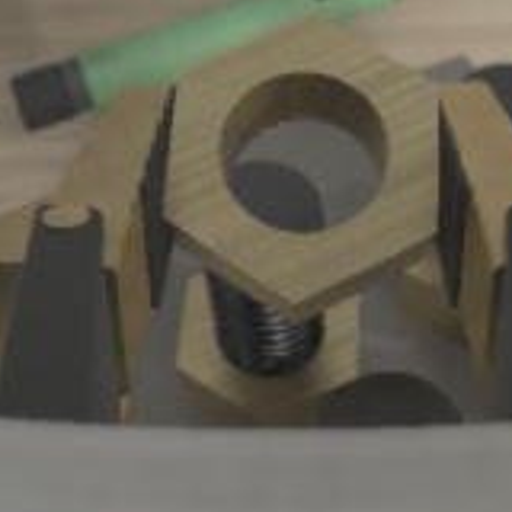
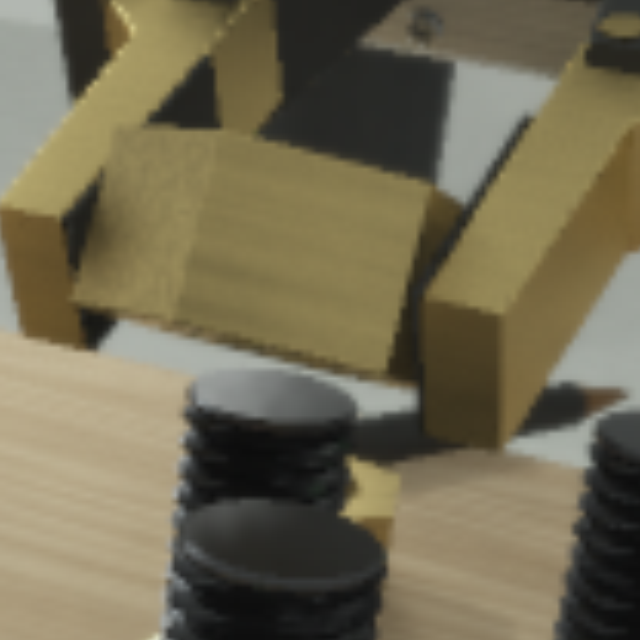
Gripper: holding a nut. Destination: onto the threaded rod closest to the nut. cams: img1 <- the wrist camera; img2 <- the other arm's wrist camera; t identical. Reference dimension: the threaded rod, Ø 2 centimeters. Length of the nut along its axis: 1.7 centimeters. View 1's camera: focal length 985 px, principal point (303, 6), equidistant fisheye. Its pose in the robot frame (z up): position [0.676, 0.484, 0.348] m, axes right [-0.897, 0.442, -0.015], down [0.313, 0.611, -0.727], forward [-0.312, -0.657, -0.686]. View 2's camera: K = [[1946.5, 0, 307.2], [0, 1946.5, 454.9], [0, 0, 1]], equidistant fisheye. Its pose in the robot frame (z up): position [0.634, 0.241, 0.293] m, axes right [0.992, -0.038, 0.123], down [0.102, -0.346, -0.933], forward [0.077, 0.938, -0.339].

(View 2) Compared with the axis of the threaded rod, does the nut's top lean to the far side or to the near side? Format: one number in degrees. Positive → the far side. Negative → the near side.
19

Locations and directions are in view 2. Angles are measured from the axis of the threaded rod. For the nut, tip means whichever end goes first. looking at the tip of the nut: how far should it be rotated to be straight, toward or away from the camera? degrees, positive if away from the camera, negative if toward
+19°

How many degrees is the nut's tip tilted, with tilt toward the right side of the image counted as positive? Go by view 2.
-7°

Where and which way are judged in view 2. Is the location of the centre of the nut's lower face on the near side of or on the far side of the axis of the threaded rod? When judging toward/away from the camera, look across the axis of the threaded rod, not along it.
Far side

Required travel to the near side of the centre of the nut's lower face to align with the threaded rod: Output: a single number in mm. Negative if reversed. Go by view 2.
9.2

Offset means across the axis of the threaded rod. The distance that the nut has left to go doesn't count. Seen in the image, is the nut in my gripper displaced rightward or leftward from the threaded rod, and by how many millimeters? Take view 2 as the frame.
Leftward, 3.8 mm

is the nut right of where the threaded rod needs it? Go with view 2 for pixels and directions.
no
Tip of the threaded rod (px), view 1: (258, 208)
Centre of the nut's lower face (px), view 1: (304, 189)
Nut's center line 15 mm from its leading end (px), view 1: (304, 155)
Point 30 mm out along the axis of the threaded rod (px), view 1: (247, 73)
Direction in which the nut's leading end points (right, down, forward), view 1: [0.00, 0.45, 0.89]
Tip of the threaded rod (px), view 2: (282, 537)
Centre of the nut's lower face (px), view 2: (264, 352)
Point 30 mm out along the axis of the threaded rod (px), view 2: (324, 215)
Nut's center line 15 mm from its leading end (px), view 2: (303, 196)
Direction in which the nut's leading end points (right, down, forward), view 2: [-0.24, 0.97, 0.02]
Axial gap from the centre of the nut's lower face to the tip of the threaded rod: 14.3 mm
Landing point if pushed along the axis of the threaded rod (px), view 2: (246, 495)
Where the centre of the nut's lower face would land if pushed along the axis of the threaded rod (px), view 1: (305, 246)
